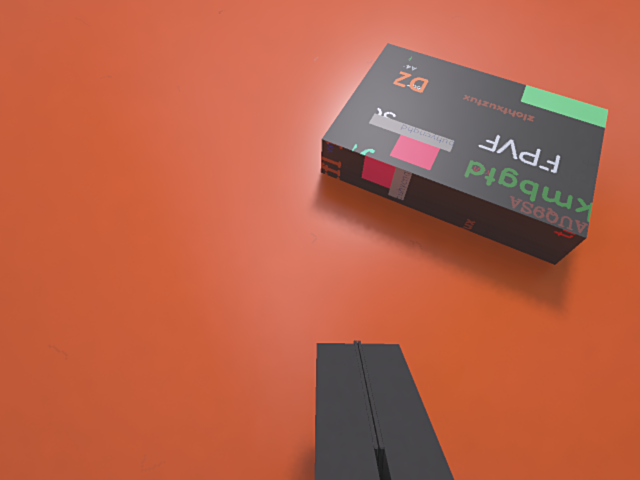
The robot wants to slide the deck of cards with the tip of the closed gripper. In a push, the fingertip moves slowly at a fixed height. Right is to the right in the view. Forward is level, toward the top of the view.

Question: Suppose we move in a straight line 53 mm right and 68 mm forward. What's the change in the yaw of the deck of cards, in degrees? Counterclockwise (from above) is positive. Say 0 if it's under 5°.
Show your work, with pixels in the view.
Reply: The push goes from [355, 384] to [506, 169].
In the view, it goes mostly up.
The center of mass is at [462, 141]. Projected to the push's height, it's at [465, 133].
The push's line passes right of the center of mass.
Pushing up, right of the center of mass, turns it counterclockwise.
Answer: 26
